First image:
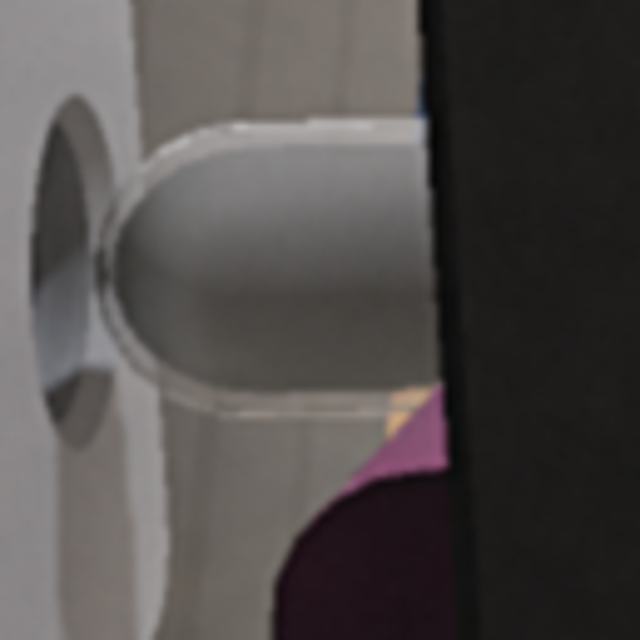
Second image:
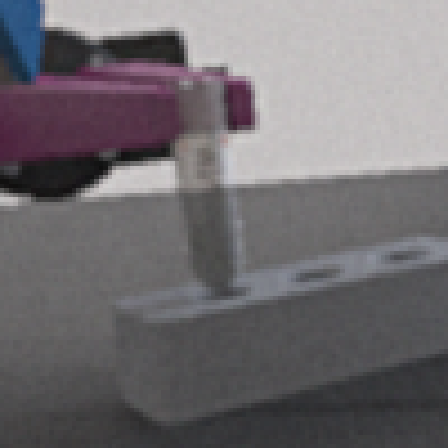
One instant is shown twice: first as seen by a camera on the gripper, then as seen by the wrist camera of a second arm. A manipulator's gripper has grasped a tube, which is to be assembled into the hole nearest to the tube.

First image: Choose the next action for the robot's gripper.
It's lined up and straight, so slide it straight in.
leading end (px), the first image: [100, 272]
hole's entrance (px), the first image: [78, 273]
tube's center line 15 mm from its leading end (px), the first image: [406, 266]
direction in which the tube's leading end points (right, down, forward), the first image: [-1.00, 0.02, -0.03]
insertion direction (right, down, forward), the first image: [-1.00, 0.01, -0.03]
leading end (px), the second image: [218, 290]
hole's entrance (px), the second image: [218, 294]
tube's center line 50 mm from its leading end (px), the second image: [195, 95]
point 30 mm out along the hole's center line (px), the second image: [204, 178]
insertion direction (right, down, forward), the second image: [0.11, 0.99, 0.07]
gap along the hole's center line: 0.0011 m
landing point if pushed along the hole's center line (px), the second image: [218, 294]
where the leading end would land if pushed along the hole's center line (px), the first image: [78, 273]
